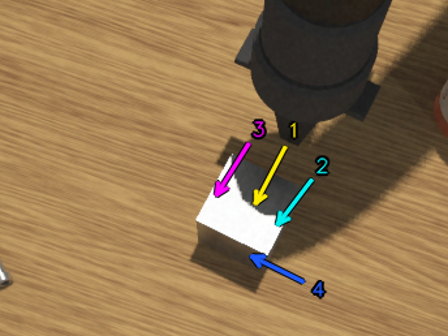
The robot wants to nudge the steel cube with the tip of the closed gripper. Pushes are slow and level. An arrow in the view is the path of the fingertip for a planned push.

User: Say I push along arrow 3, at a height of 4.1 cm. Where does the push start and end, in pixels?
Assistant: From [248, 144] to [217, 194]

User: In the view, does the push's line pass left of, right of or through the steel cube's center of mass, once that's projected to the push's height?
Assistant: Left of it

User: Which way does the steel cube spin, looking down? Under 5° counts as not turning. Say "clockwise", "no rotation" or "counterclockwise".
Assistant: counterclockwise
